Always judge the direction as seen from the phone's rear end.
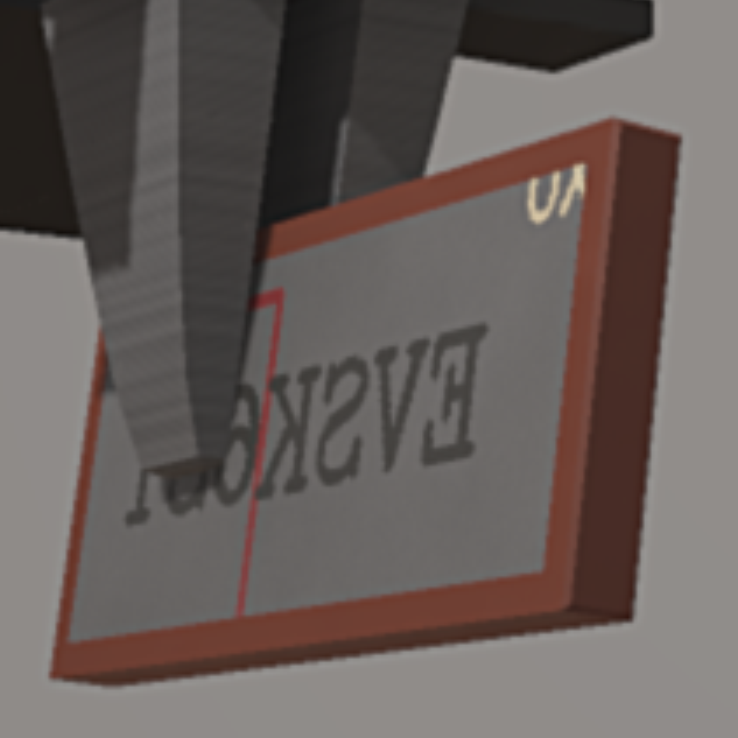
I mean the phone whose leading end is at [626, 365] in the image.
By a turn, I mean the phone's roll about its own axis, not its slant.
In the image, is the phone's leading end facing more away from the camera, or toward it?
Toward
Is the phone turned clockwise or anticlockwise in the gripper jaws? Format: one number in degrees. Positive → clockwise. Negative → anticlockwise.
-5.4
